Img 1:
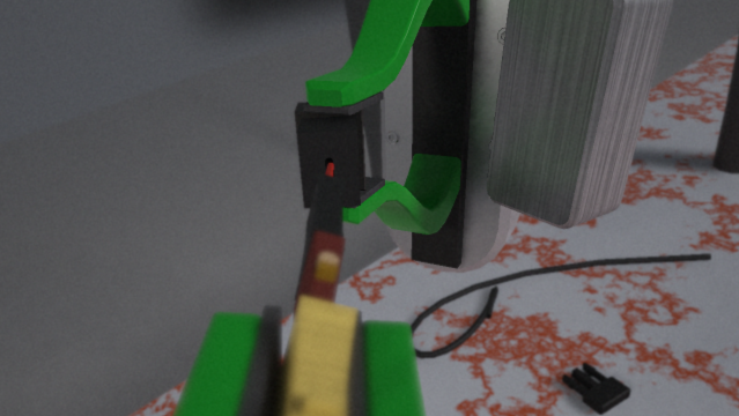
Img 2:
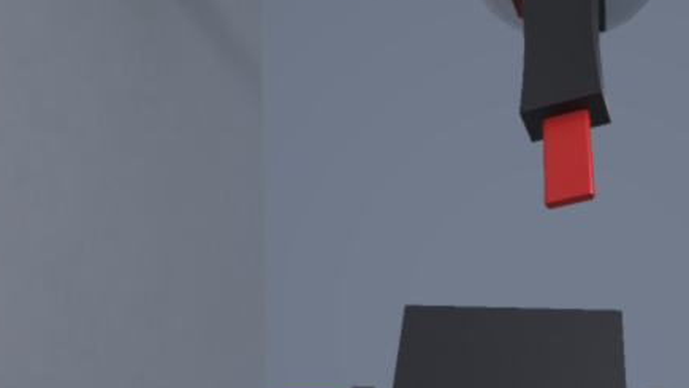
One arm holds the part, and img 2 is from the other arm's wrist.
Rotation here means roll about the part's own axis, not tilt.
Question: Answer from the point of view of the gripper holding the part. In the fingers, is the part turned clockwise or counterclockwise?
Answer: clockwise
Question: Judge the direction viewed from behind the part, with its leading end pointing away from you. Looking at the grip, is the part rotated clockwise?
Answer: yes
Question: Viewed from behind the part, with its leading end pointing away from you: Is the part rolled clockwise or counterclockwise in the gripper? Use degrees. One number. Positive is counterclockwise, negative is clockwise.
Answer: -12
